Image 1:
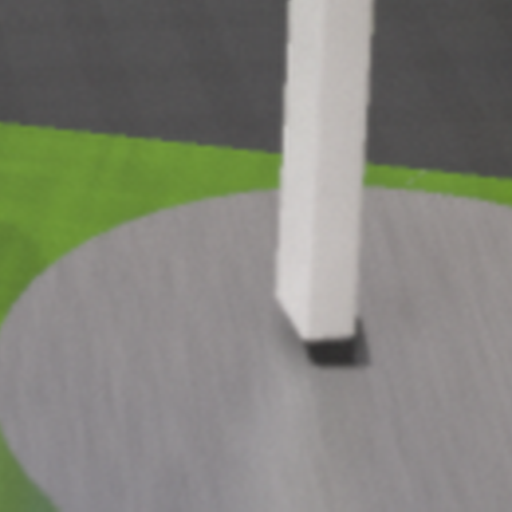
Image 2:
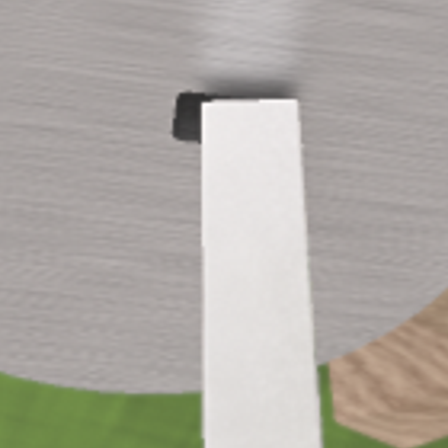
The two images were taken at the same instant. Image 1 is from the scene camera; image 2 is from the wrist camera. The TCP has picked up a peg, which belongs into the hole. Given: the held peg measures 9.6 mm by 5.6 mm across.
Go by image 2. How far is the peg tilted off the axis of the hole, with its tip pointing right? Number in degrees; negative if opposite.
-1
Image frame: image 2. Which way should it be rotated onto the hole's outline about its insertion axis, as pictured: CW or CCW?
CW
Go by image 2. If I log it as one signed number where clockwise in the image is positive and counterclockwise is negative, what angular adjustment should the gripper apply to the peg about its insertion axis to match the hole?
10°
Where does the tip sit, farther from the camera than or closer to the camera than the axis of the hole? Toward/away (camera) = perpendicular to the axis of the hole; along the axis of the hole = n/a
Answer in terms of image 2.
closer
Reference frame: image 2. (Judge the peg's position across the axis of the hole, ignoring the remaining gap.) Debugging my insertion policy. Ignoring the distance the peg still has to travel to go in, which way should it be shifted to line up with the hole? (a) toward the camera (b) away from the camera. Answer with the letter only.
b
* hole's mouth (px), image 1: (334, 339)
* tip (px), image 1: (314, 317)
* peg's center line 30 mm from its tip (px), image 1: (328, 53)
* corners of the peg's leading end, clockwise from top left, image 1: (280, 298), (323, 294), (350, 336), (306, 340)
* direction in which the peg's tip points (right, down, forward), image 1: [0.00, 0.96, 0.29]
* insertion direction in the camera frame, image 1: [0.00, 0.95, 0.31]
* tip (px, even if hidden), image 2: (250, 119)
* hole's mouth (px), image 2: (225, 121)
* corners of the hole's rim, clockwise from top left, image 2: (177, 90), (282, 103), (272, 151), (170, 140)
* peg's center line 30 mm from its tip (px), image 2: (259, 351)
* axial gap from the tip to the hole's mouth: 1 mm
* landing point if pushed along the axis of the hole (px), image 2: (250, 110)
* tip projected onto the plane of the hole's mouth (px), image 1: (314, 327)
